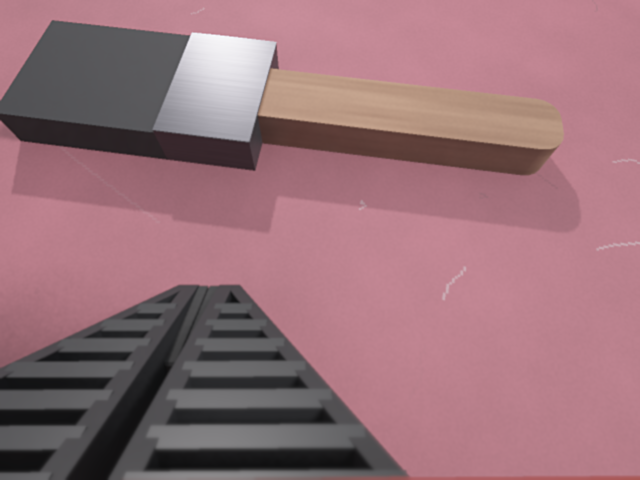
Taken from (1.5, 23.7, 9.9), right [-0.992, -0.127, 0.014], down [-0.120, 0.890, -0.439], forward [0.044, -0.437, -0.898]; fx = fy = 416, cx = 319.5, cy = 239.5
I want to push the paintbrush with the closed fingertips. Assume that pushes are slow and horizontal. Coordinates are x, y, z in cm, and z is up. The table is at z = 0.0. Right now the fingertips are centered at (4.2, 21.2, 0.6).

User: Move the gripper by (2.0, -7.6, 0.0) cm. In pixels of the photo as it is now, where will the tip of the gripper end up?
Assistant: (207, 67)

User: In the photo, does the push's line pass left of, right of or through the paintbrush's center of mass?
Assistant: Left of it

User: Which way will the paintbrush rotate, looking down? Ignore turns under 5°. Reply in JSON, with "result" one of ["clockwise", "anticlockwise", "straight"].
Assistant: {"result": "clockwise"}
